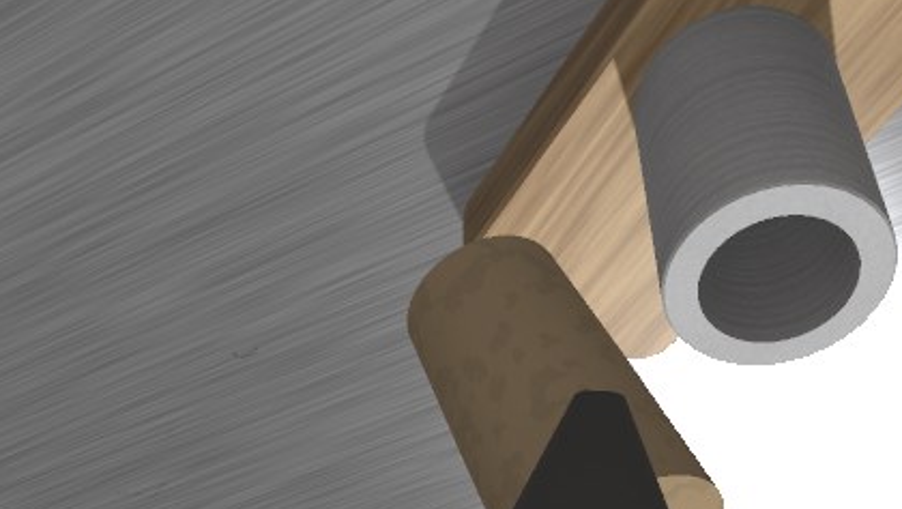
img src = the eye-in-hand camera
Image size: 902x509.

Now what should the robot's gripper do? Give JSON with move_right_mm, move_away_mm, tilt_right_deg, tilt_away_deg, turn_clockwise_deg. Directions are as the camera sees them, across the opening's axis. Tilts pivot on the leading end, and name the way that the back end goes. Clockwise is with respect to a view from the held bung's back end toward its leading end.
{"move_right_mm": 37.0, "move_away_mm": 18.6, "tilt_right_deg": -20, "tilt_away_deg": -6, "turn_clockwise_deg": 0}

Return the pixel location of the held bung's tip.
(484, 303)

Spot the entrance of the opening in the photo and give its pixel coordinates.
(778, 282)

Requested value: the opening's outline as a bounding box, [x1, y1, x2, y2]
[697, 215, 860, 342]

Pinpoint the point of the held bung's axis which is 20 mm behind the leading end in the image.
(551, 421)

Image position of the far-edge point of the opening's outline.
(779, 341)

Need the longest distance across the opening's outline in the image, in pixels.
167 px

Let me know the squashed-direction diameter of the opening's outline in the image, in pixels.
121 px

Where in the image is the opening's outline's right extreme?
(860, 268)

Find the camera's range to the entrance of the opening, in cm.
16.9 cm

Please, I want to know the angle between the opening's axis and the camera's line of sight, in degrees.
42°

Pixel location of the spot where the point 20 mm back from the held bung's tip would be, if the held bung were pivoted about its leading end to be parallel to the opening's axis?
(487, 426)

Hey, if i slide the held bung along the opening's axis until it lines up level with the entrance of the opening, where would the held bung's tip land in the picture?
(481, 220)

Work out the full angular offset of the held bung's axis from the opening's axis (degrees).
21°

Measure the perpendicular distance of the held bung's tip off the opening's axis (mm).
41.4 mm
